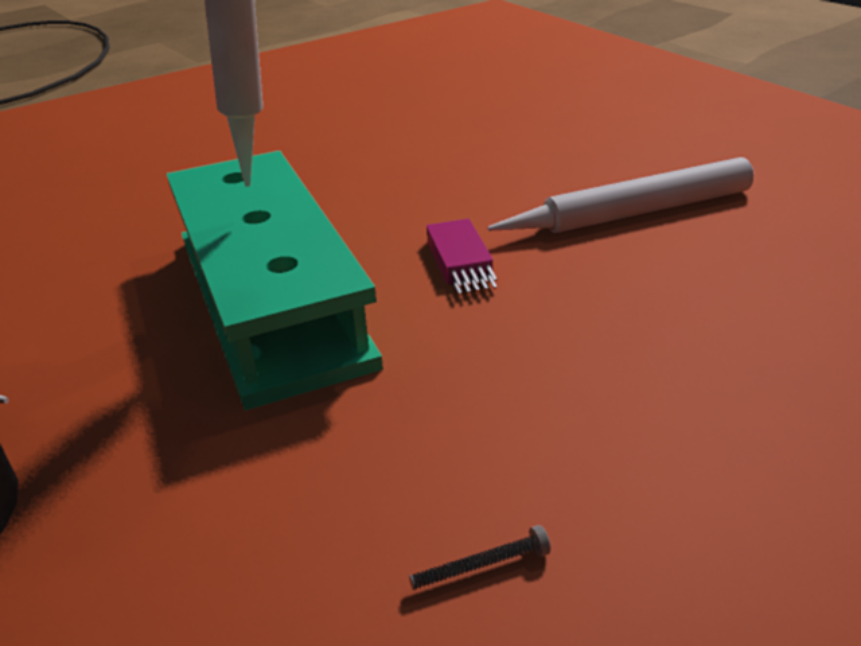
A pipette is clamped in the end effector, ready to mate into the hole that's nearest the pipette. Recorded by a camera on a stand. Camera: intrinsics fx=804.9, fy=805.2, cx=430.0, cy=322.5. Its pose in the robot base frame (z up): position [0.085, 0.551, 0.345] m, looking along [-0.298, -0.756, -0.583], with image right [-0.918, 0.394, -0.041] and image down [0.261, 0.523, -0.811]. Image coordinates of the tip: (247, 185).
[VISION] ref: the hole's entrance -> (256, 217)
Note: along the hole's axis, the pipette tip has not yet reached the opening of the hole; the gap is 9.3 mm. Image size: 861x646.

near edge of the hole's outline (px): (257, 223)
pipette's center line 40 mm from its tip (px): (232, 30)
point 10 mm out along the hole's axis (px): (249, 183)
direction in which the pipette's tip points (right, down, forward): [-0.05, 0.81, 0.59]
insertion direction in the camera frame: [0.04, 0.81, 0.58]
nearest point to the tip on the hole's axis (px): (250, 185)
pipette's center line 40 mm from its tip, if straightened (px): (217, 29)
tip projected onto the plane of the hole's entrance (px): (253, 216)
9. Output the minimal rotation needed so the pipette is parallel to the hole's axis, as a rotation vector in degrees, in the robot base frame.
[2, 4, 0]
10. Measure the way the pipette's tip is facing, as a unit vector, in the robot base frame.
[0.08, -0.04, -1.00]
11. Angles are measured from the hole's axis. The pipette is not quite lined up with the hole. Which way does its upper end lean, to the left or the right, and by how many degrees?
To the right, 5°
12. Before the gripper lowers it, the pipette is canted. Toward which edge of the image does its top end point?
Right
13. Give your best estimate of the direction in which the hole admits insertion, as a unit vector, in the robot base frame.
[0.00, 0.00, -1.00]
